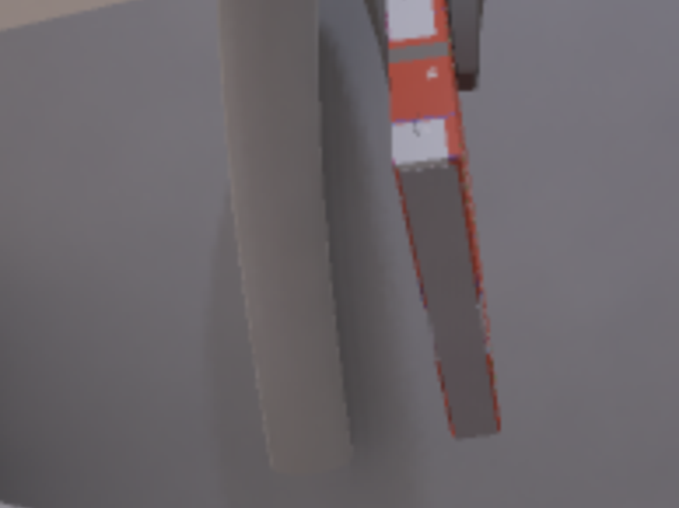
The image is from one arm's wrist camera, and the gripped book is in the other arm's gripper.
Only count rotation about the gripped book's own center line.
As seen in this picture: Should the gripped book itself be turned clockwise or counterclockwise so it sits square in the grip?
Clockwise
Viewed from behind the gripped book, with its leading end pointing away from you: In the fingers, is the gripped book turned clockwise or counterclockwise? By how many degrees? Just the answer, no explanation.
6 degrees clockwise
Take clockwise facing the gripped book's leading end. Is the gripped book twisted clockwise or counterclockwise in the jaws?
Counterclockwise
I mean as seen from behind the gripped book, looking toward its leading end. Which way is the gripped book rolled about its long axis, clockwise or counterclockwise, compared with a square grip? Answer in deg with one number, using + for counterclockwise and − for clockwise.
-6
